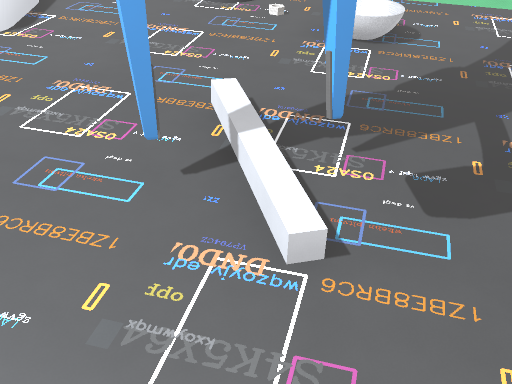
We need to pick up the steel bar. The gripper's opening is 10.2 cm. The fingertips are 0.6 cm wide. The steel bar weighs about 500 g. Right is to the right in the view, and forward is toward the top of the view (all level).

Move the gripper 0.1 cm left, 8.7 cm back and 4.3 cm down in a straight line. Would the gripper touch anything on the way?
Yes.
